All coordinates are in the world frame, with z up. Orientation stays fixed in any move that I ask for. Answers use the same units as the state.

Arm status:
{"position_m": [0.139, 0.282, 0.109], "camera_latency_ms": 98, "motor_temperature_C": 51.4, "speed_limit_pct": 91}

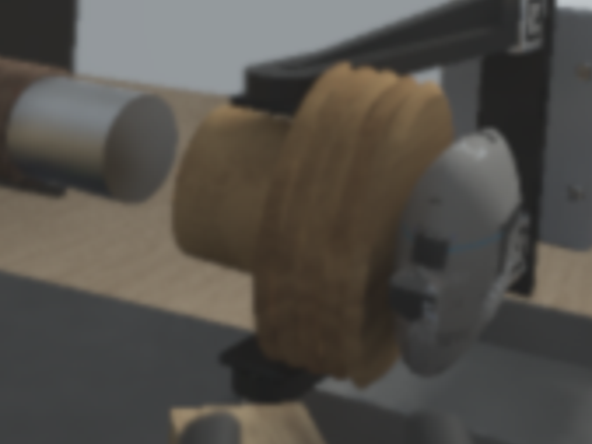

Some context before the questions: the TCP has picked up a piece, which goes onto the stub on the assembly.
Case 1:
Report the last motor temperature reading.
51.4 C
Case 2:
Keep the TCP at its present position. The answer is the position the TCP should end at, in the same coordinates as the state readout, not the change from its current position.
[0.139, 0.282, 0.109]
